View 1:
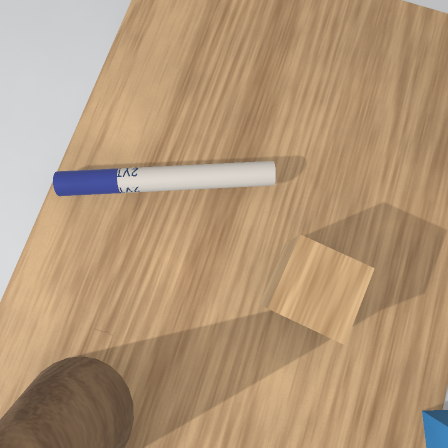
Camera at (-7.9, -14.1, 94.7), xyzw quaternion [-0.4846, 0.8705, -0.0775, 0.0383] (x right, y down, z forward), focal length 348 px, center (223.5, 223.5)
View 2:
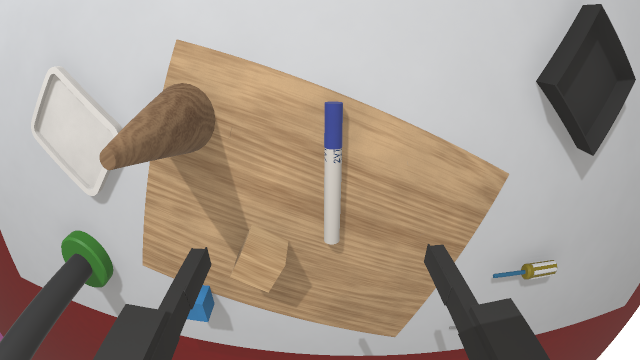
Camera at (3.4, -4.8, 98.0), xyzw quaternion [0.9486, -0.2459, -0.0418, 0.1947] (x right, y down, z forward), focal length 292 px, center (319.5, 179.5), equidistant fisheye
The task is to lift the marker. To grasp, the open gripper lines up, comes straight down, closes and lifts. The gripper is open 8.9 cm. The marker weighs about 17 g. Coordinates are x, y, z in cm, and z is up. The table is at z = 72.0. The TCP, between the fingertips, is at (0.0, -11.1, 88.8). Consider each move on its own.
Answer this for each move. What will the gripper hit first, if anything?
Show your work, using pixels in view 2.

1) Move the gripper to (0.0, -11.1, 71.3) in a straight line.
Path of the gripper's tip: (317, 257) to (315, 140)
Height above the table: 16.8 cm to -0.7 cm
After 16.9 cm, a finger hits the table at (364, 146).
Answer: The table

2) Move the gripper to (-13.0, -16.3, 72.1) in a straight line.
Path of the gripper's tip: (317, 257) to (235, 239)
Height above the table: 16.8 cm to 0.1 cm
After 20.1 cm, a finger hits the cube at (278, 262).
Answer: The cube

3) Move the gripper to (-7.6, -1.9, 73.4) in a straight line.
Path of the gripper's tip: (317, 257) to (191, 101)
Height above the table: 16.8 cm to 1.4 cm
After 10.9 cm, a finger hits the wooden cone at (115, 160).
Answer: The wooden cone
